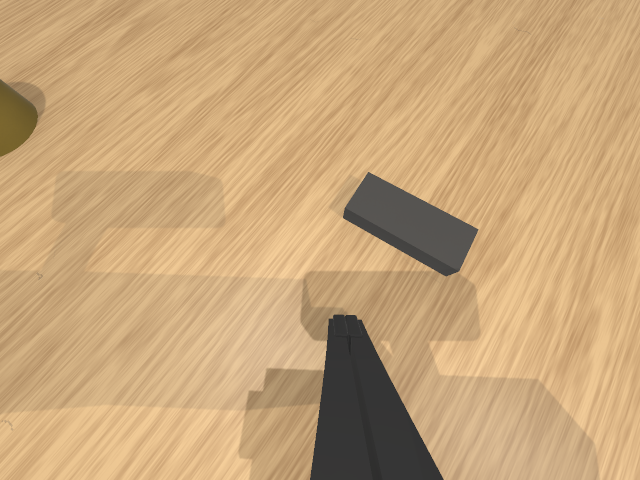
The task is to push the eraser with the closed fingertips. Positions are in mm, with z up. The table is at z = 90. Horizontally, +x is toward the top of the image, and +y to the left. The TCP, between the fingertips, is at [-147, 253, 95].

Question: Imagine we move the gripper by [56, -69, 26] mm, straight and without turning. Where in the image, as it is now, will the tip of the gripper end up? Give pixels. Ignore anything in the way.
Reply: [516, 188]

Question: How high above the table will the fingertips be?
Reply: 31 mm

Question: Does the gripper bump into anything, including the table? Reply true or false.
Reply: false

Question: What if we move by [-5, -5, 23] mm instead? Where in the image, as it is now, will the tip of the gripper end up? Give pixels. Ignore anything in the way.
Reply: [366, 349]

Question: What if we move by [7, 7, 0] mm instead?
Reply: [327, 316]

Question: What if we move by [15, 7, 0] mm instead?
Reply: [327, 298]

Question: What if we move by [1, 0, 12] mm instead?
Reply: [346, 329]
